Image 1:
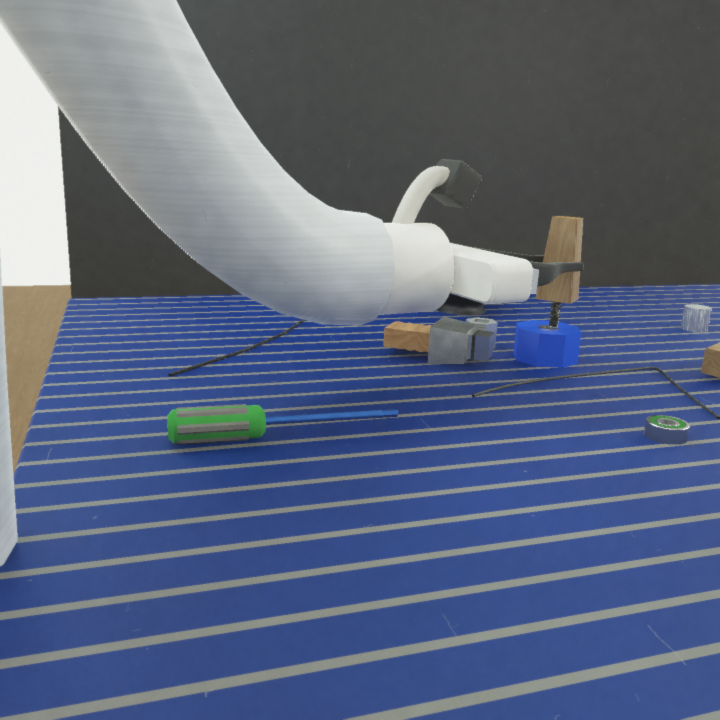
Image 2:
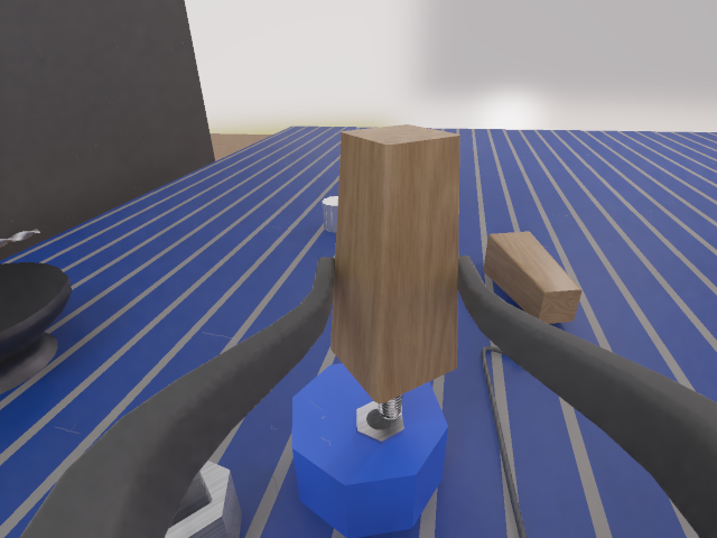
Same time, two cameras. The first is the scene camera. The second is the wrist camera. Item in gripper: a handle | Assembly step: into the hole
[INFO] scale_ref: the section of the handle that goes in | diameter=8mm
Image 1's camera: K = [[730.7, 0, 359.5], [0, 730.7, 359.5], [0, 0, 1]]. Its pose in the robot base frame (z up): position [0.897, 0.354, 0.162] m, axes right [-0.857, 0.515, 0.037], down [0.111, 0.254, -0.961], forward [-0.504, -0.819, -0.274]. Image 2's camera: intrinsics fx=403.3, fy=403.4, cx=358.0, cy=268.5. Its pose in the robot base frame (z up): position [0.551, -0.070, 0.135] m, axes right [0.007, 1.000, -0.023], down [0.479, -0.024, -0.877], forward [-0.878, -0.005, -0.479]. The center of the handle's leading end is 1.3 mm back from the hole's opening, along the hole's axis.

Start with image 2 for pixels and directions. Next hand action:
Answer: Move the handle 3 mm left and 2 mm closer to the camera. Then guide it straight in.
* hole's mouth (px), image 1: (548, 327)
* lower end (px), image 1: (553, 326)
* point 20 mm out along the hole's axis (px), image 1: (551, 303)
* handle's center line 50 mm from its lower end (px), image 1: (561, 265)
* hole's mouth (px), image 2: (379, 418)
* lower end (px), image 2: (389, 411)
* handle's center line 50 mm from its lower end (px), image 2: (394, 278)
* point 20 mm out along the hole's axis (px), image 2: (379, 372)
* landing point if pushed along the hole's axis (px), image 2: (389, 413)
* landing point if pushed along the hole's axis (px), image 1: (553, 327)

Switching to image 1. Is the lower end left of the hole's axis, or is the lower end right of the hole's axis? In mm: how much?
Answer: right, 4 mm

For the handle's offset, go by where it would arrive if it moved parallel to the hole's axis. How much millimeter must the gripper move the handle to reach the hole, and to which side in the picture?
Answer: 4 mm to the left
